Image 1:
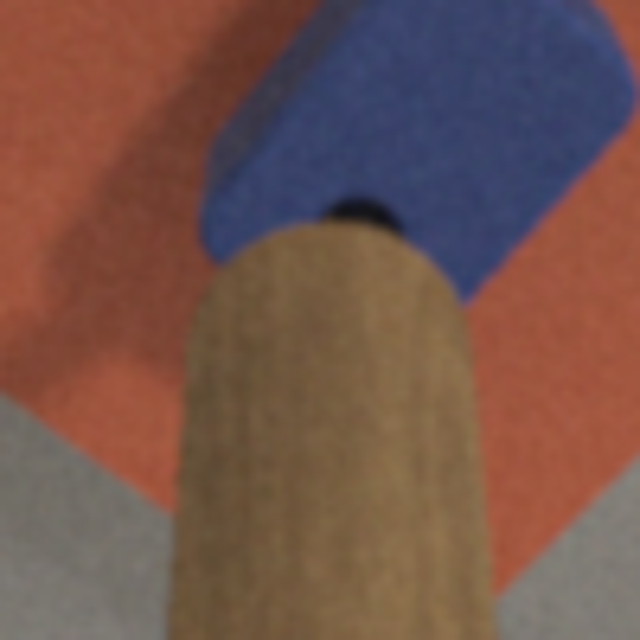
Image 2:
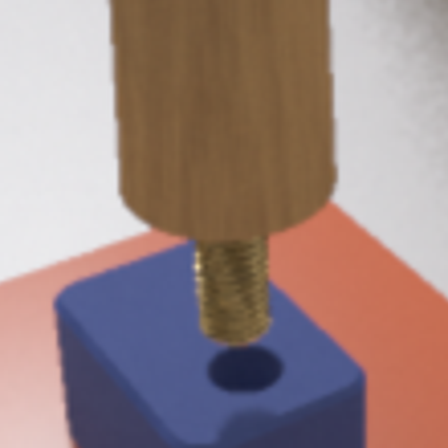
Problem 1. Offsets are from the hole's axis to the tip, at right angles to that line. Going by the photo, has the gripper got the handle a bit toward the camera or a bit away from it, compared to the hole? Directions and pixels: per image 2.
A bit toward the camera, 3.2 mm.
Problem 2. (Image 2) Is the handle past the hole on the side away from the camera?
No
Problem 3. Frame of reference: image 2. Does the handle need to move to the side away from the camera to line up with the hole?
Yes
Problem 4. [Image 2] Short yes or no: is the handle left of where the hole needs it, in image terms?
Yes
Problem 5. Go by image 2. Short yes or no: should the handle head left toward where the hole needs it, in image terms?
No
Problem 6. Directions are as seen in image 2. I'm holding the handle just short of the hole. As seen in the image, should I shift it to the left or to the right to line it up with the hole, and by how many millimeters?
To the right, 1.1 mm
